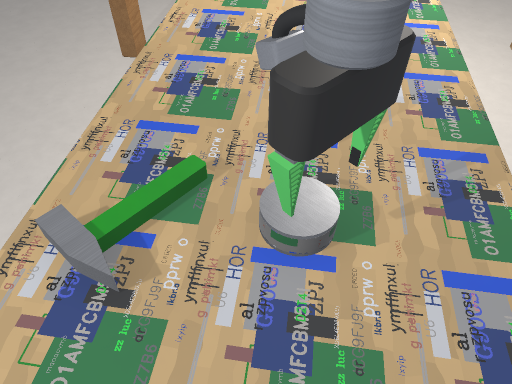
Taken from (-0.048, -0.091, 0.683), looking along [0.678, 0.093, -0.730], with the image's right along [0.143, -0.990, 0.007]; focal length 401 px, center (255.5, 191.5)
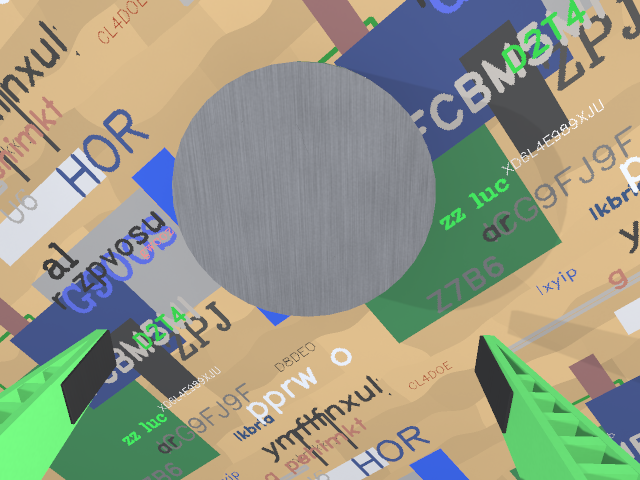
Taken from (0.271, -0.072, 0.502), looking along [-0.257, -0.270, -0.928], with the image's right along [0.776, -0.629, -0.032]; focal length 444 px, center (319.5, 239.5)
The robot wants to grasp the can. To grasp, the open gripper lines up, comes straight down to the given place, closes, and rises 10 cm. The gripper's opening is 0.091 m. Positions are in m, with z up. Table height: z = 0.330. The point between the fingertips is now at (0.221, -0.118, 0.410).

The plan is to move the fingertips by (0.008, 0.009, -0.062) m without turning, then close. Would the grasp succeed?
Yes

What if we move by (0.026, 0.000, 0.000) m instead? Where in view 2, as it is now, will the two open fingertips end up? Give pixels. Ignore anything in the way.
(184, 292) and (573, 296)

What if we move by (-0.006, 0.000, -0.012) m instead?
(120, 332) and (445, 336)

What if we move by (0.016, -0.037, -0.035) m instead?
(276, 334) and (548, 338)

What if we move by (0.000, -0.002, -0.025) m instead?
(156, 304) and (456, 307)

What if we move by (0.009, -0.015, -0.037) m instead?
(216, 297) and (491, 300)

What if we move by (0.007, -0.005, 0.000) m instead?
(147, 346) and (512, 352)

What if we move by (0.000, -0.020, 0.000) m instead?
(171, 396) and (519, 403)
